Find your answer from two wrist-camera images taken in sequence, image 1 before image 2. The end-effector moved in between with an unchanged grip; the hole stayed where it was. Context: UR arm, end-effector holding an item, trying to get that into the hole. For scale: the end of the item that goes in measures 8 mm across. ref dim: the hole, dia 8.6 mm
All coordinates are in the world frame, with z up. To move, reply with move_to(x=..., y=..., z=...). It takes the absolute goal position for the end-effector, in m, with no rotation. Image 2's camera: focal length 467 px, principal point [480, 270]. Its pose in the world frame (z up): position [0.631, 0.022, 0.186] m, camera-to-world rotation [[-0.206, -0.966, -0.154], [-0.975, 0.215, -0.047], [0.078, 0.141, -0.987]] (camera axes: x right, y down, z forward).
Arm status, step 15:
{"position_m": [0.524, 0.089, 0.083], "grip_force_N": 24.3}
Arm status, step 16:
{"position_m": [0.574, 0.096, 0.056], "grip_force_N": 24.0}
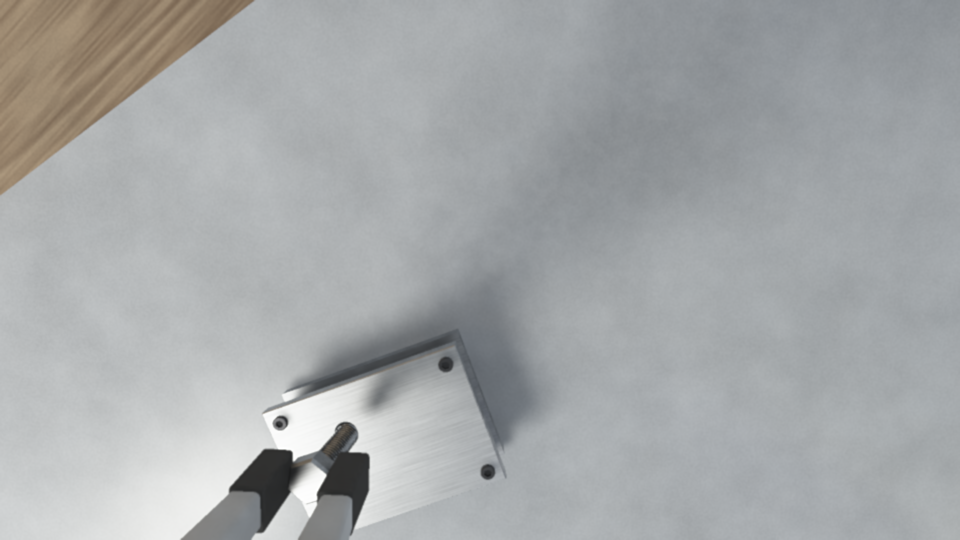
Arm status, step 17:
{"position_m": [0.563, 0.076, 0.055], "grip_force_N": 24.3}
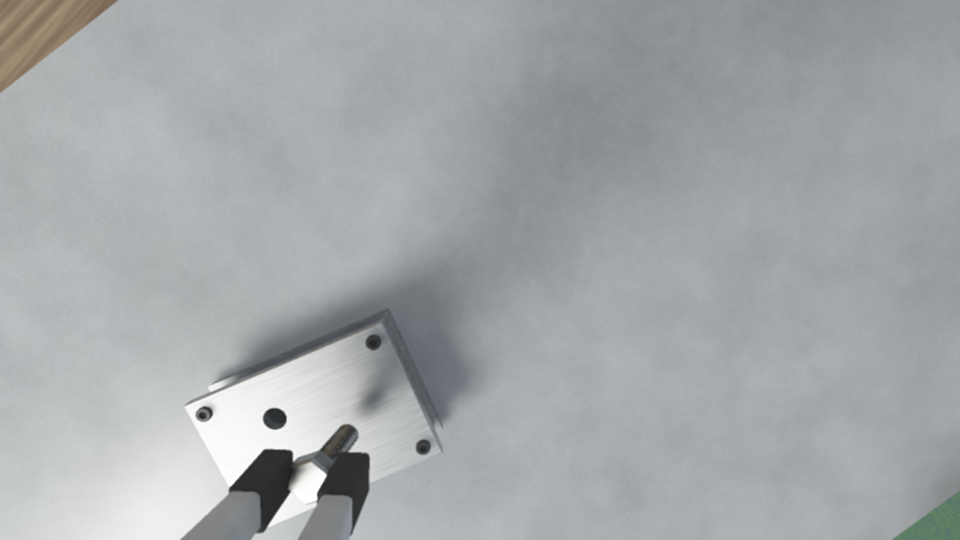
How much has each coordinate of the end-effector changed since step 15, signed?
[0.039, -0.013, -0.028]

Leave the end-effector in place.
move_to(x=0.563, y=0.076, z=0.055)
